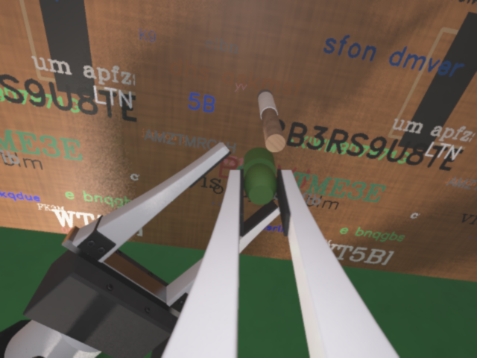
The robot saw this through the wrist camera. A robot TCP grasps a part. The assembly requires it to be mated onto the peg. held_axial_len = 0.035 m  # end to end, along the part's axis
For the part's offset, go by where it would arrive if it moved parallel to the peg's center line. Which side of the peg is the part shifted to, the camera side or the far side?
The camera side, 5 mm.
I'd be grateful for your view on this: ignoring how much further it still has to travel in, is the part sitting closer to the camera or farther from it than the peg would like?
closer
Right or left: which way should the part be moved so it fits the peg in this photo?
right
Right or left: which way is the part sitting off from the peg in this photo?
left
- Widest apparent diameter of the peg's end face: 20 px
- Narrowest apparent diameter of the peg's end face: 18 px
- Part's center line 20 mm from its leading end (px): (259, 179)
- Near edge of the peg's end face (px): (274, 134)
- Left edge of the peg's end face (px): (265, 145)
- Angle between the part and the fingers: 1°
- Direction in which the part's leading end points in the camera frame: [0.01, -0.57, 0.82]
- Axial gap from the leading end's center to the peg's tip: 30 mm
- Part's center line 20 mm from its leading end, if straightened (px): (260, 178)
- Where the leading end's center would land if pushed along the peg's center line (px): (256, 140)
